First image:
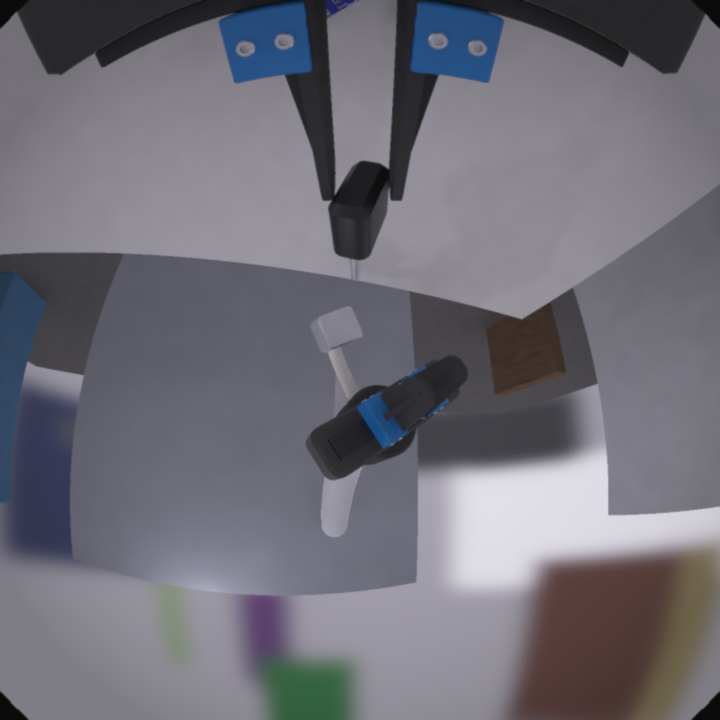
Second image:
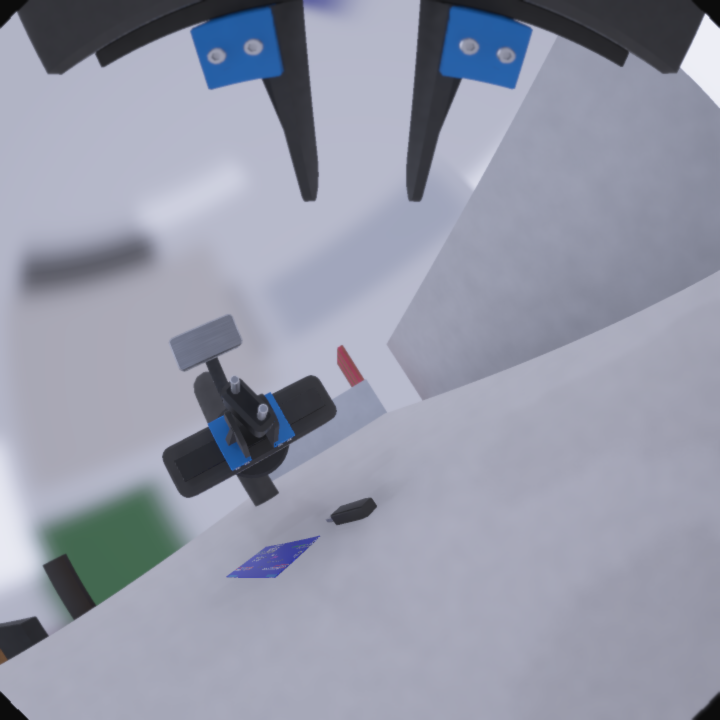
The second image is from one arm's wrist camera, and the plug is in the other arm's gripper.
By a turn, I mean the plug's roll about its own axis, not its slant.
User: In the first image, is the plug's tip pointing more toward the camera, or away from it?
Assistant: away
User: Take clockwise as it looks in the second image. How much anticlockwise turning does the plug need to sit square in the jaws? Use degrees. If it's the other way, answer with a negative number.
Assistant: -17
